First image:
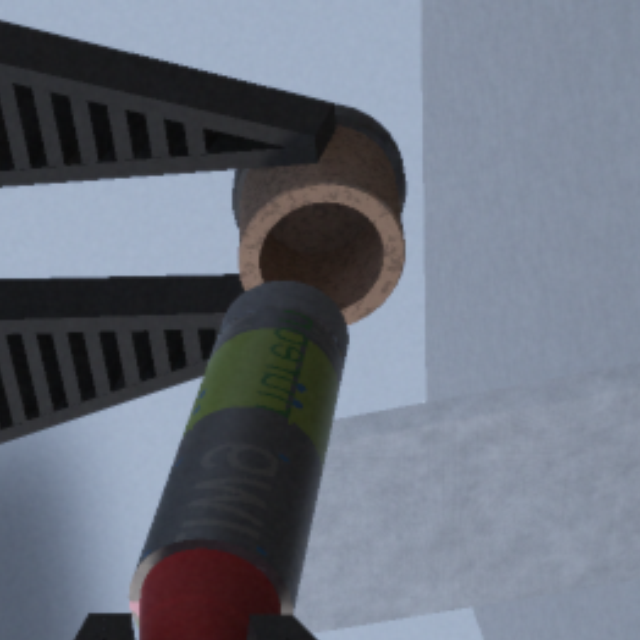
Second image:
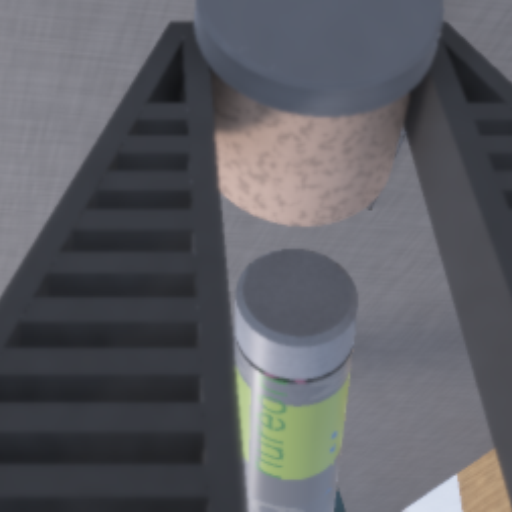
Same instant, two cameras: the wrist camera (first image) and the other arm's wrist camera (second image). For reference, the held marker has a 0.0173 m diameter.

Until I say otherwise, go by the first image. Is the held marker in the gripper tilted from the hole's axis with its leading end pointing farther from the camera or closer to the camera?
farther
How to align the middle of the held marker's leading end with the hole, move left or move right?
right
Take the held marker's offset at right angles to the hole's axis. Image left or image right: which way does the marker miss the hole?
Image left
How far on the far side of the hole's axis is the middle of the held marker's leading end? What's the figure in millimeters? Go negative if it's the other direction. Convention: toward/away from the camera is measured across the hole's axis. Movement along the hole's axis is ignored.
-1.8
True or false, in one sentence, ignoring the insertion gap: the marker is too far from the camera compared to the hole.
False, it is not too far from the camera.
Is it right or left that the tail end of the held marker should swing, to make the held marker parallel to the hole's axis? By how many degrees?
right, 7°
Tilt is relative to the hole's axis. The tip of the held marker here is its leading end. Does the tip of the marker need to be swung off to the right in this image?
No.
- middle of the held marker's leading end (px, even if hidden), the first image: [284, 335]
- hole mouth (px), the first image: [321, 259]
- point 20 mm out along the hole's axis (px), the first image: [323, 322]
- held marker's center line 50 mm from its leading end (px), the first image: [228, 539]
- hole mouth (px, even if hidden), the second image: [295, 147]
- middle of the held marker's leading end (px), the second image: [297, 291]
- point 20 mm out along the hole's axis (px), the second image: [282, 234]
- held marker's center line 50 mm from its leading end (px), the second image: [284, 479]
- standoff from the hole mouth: 26.5 mm
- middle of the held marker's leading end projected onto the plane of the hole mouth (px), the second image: [316, 180]
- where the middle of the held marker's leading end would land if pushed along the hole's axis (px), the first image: [284, 251]
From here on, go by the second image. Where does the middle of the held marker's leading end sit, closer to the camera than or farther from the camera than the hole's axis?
closer
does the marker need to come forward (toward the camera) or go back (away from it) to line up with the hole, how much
back, 4.6 mm
